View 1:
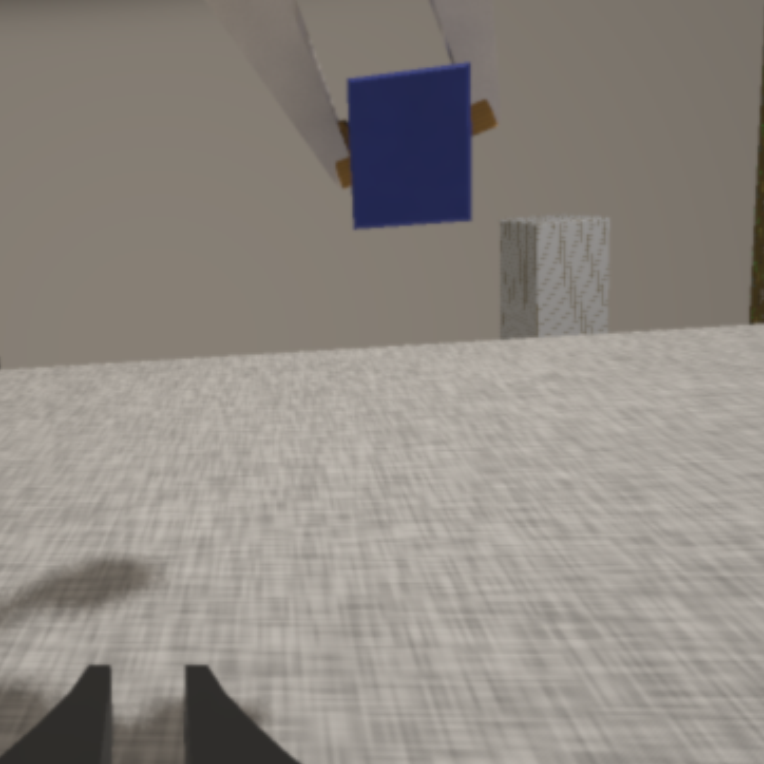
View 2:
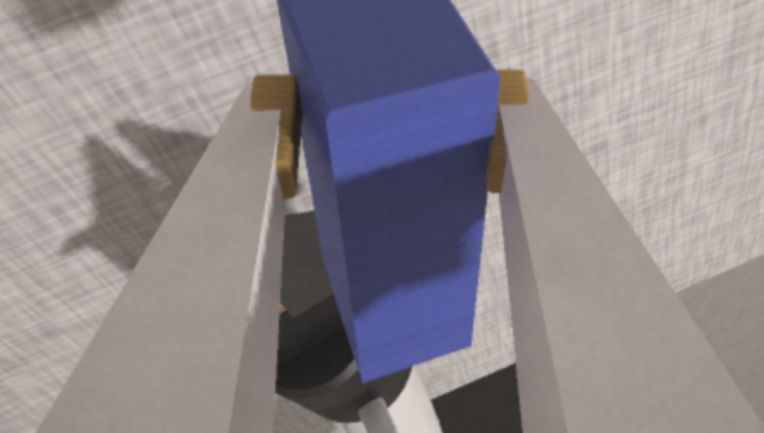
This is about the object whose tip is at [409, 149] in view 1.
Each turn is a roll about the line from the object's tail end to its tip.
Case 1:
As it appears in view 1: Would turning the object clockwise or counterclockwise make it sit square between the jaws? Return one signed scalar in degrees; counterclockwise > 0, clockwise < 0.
17.4
